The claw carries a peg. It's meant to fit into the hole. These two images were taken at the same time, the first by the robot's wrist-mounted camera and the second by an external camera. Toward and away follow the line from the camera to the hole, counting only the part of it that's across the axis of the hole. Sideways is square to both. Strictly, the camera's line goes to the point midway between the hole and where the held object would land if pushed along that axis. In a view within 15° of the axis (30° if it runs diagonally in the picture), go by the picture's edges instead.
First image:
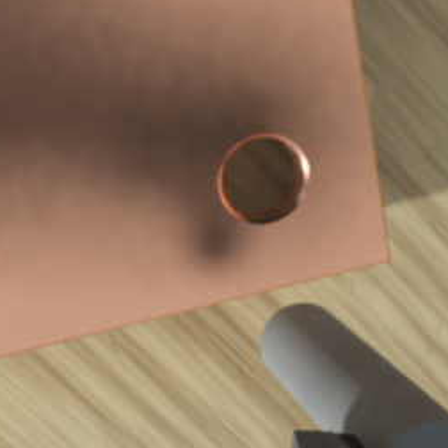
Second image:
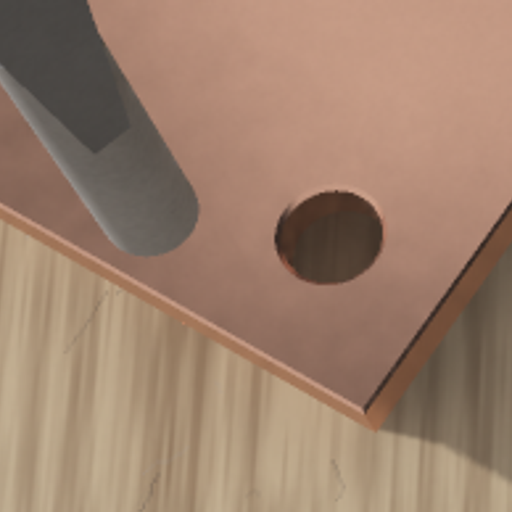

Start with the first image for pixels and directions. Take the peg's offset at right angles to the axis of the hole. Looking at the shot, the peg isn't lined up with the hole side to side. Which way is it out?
Left
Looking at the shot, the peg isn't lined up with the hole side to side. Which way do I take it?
Right
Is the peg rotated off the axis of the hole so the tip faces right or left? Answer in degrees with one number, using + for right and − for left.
-2
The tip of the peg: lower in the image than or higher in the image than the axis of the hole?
lower
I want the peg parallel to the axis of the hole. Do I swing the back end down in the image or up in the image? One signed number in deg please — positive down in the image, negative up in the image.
0
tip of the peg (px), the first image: (300, 342)
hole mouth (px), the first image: (263, 179)
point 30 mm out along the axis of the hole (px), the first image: (327, 225)
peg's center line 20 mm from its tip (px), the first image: (359, 399)
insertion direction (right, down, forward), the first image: [-0.03, -0.32, 0.95]
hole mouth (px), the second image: (330, 234)
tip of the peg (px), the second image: (150, 212)
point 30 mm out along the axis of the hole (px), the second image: (256, 101)
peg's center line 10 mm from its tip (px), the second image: (121, 168)
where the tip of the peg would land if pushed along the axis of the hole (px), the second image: (223, 318)
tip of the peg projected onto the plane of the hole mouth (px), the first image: (251, 286)
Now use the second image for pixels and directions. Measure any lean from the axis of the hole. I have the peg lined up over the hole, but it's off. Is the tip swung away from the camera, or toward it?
Away from the camera.
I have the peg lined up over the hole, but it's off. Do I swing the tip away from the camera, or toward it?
Toward the camera.
